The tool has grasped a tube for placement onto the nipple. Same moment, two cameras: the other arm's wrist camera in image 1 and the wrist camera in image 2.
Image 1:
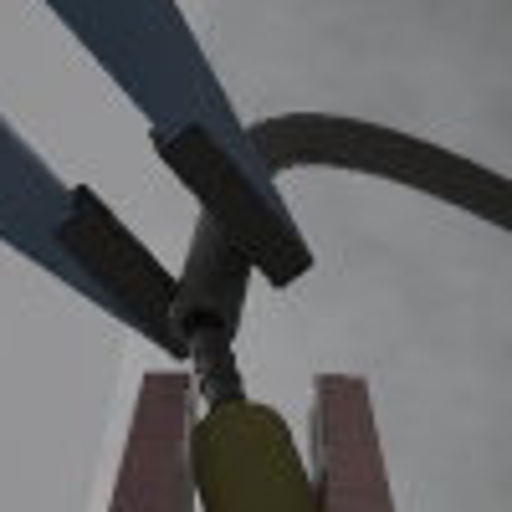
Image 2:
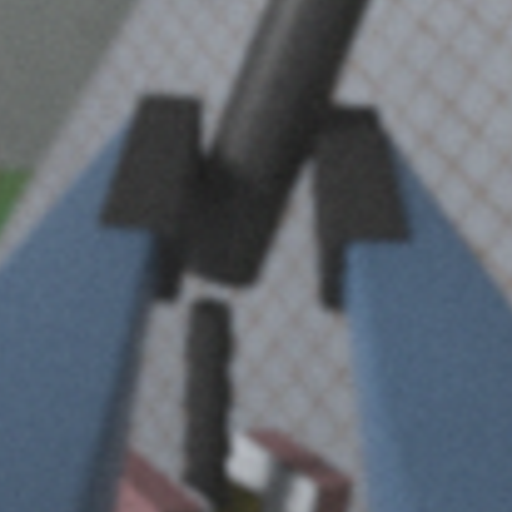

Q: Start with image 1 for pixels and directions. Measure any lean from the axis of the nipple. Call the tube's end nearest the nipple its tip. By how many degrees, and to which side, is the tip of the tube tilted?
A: 18.4° to the left
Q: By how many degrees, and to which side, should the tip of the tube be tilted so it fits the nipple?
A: 18.4° to the right
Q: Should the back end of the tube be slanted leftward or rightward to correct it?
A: It should be slanted leftward.
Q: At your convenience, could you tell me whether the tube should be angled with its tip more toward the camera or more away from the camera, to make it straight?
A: Toward
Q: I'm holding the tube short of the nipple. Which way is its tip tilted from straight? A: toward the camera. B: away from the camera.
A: B
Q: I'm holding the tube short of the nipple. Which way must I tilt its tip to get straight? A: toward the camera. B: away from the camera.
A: A
